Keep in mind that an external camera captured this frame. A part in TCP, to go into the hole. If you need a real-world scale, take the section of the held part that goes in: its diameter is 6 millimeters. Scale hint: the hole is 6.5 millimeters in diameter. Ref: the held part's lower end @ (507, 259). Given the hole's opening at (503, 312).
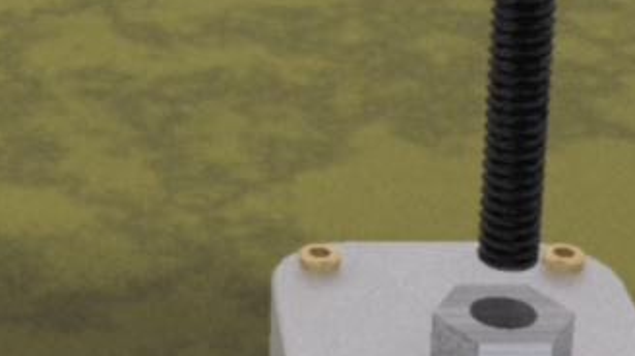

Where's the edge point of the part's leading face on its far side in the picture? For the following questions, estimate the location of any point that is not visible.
(508, 245)
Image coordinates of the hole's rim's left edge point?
(469, 309)
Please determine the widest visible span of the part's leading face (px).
61
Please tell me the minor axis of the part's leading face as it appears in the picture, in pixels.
27
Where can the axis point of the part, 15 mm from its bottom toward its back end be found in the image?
(516, 118)
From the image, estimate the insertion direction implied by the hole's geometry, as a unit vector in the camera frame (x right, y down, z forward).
[0.04, 0.95, 0.32]
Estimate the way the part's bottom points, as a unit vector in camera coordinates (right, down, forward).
[0.04, 0.94, 0.32]
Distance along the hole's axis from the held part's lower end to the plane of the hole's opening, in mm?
5.9 mm
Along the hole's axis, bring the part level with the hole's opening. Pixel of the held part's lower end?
(504, 312)
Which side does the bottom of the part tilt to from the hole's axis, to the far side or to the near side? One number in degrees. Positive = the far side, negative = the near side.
0
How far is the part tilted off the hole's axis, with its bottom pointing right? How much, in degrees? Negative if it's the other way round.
0
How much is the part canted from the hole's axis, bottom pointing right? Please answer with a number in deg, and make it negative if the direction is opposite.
0
